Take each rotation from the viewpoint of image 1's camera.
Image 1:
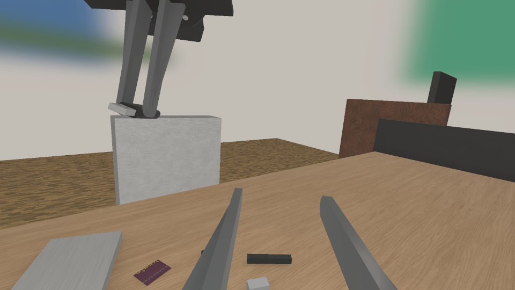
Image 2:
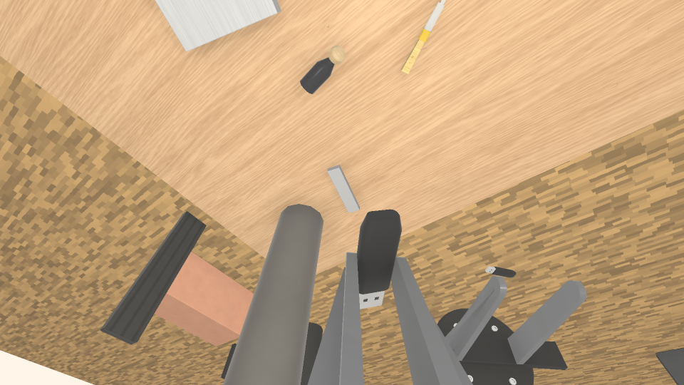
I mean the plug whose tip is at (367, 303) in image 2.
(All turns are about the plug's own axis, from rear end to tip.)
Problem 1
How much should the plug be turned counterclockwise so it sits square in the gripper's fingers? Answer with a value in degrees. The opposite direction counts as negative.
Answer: +18
